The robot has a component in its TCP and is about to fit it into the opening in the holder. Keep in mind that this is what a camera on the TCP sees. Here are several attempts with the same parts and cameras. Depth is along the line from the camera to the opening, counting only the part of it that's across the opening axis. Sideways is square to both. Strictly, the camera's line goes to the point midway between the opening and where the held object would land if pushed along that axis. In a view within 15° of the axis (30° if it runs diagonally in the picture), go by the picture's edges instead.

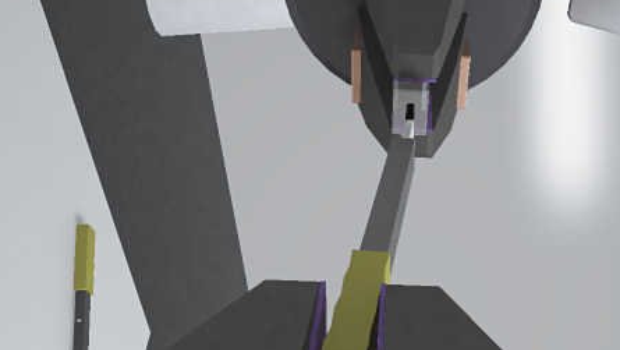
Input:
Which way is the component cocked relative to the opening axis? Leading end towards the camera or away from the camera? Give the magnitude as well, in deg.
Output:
0°
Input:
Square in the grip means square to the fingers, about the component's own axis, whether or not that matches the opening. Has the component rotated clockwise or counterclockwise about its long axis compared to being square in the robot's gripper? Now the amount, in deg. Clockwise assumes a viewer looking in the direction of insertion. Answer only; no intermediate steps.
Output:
2° counterclockwise
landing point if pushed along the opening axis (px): (409, 113)
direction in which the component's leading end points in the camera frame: [0.10, -0.59, 0.80]

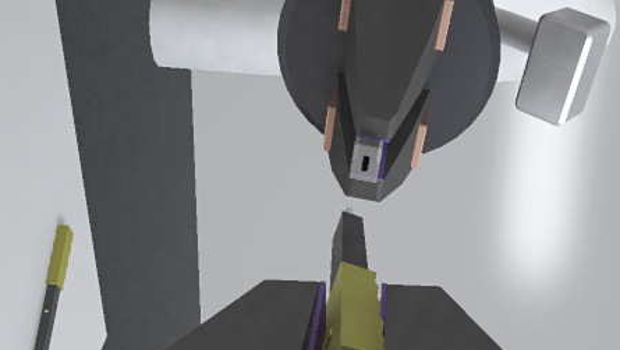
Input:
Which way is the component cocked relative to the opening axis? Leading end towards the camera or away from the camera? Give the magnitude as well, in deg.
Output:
14° away
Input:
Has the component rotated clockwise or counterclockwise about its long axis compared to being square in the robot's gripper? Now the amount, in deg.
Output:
17° clockwise
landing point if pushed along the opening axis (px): (362, 145)
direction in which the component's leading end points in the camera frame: [-0.10, -0.32, 0.94]

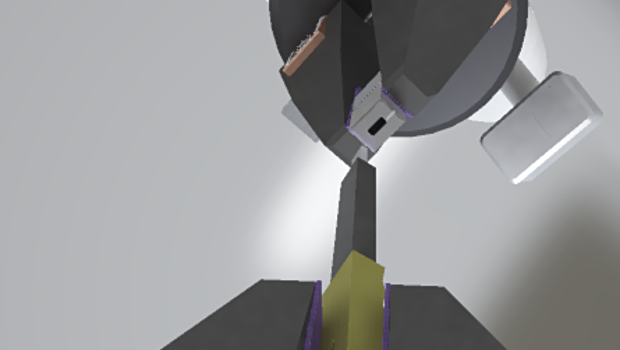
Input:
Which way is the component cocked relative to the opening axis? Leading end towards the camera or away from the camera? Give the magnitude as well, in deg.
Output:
2° away
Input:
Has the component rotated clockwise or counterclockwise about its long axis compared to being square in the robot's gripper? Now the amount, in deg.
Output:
30° clockwise
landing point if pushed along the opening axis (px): (361, 141)
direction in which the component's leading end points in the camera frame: [-0.05, -0.51, 0.86]

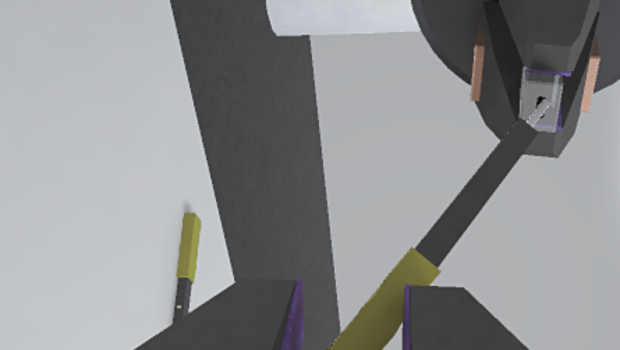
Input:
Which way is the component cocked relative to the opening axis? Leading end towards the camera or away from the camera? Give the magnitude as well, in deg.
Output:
6° towards
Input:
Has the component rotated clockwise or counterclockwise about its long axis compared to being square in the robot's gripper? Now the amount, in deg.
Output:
26° clockwise
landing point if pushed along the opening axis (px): (542, 96)
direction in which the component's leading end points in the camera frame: [0.46, -0.62, 0.64]

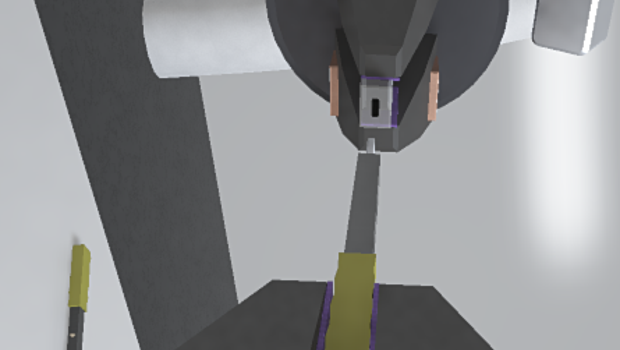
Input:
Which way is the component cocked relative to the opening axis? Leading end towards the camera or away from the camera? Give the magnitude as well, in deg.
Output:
0°
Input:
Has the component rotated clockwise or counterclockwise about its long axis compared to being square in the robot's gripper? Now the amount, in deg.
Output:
0°
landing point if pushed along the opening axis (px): (375, 107)
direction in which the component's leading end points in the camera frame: [-0.02, -0.53, 0.84]

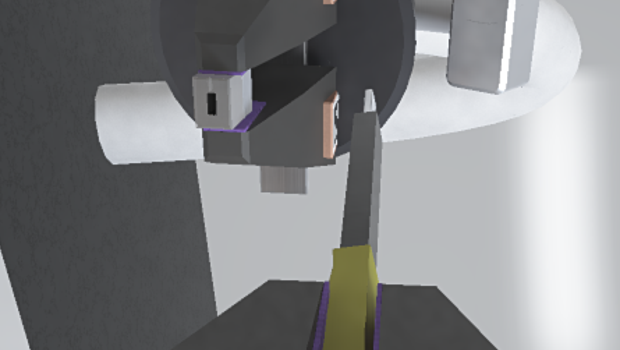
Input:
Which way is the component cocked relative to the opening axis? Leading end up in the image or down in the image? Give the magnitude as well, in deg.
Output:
18° up
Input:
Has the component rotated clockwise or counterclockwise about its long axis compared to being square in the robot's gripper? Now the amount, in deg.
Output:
11° counterclockwise
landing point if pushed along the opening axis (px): (370, 97)
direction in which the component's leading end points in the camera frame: [-0.01, -0.67, 0.74]

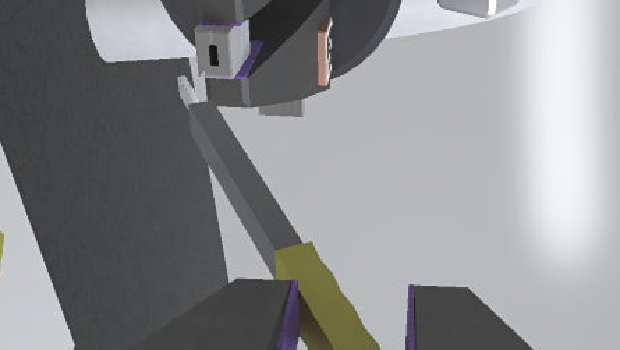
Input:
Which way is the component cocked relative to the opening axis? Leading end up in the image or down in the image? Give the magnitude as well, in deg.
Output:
14° up
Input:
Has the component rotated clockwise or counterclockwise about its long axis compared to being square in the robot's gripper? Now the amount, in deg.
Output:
4° clockwise
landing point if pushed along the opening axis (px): (212, 48)
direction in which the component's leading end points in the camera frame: [-0.48, -0.66, 0.58]

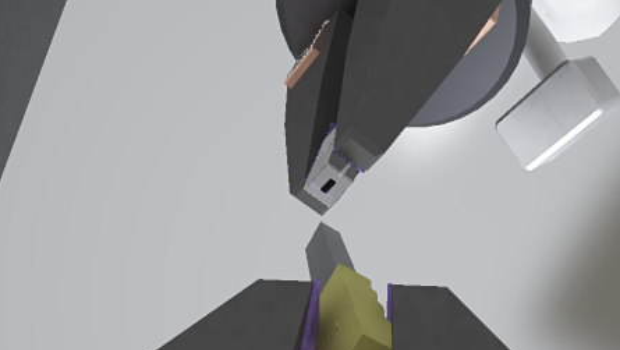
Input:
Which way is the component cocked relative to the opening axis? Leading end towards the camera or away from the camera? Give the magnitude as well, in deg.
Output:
31° away
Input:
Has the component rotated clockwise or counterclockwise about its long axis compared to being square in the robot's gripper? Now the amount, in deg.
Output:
29° clockwise
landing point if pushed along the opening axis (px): (334, 187)
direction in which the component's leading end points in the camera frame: [-0.18, -0.27, 0.94]
